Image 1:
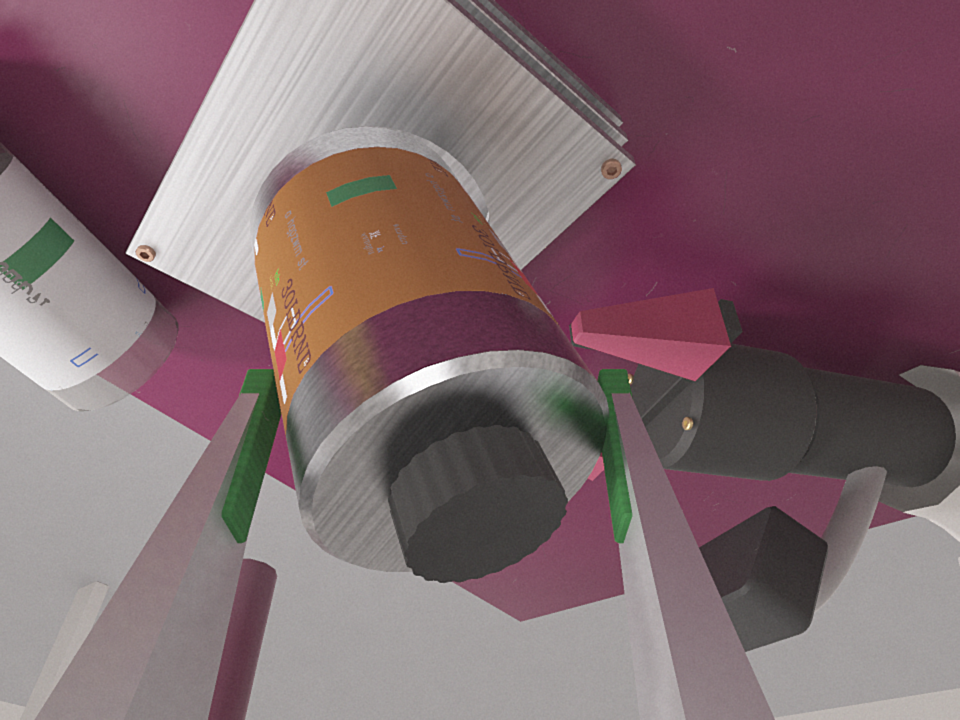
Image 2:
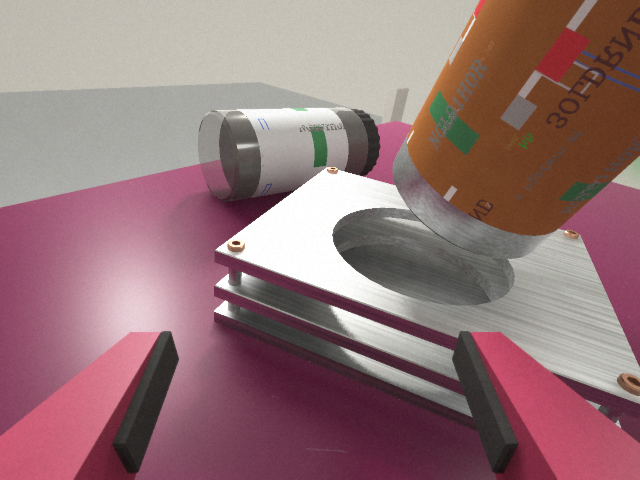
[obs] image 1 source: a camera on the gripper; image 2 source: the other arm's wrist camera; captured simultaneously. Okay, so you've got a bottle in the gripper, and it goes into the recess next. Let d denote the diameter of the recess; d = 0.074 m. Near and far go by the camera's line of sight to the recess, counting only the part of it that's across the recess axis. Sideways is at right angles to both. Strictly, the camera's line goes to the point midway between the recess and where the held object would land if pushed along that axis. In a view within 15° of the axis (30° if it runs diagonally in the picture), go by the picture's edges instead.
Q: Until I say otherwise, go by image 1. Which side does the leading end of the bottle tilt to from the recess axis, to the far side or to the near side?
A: far side
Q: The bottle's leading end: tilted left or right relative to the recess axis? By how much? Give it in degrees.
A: left, 18°
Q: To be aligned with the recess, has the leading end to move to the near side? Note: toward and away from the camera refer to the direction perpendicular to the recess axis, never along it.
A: no
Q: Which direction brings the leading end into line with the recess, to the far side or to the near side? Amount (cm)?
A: far side, 1.38 cm
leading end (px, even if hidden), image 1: (362,229)
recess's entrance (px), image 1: (382,229)
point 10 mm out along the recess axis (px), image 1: (378,246)
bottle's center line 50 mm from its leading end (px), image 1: (404,331)
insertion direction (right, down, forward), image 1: [0.00, -0.73, 0.68]
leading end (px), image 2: (464,197)
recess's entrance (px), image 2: (420,247)
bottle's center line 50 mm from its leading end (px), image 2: (553,83)
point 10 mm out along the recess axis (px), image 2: (427,226)
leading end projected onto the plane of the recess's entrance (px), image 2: (448,243)
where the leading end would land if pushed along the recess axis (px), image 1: (370,190)
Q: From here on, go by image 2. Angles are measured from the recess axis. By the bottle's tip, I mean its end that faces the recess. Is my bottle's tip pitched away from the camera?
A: Yes.
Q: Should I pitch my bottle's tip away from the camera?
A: No.
